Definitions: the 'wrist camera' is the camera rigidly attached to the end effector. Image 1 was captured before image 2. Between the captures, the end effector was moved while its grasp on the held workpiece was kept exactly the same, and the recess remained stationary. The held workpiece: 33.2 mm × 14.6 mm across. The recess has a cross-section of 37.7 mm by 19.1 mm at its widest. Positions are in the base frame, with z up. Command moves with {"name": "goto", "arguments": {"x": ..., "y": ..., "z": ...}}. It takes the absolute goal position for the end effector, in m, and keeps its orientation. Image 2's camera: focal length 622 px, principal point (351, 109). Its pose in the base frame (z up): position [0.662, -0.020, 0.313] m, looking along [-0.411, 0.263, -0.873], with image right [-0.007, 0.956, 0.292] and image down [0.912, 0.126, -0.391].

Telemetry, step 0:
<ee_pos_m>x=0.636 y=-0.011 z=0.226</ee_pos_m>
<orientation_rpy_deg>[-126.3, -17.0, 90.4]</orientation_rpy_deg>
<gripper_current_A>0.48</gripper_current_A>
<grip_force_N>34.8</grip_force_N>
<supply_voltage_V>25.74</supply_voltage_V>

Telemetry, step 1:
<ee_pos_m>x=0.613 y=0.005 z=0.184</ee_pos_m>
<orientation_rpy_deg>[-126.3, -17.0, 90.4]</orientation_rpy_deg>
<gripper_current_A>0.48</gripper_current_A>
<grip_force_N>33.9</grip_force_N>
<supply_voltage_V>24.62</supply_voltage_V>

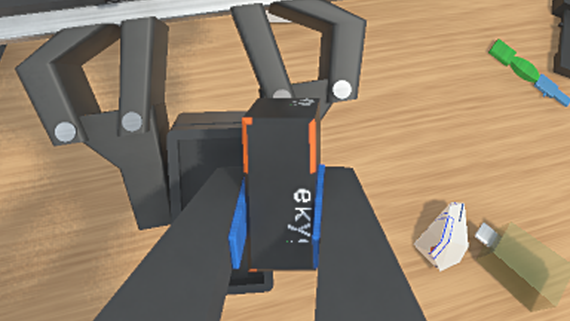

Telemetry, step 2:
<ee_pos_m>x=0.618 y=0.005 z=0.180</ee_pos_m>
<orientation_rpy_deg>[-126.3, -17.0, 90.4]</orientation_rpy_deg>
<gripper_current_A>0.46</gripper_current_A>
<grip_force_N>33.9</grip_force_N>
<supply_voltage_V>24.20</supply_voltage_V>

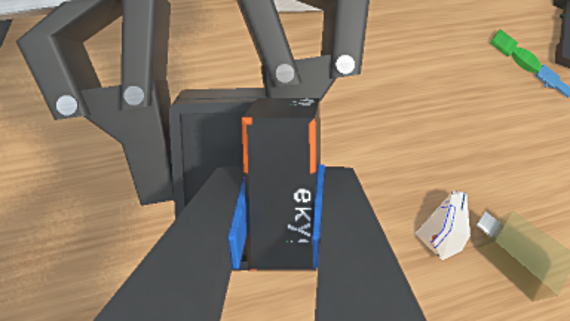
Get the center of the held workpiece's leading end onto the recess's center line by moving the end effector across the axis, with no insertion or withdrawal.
{"name": "goto", "arguments": {"x": 0.624, "y": -0.010, "z": 0.174}}
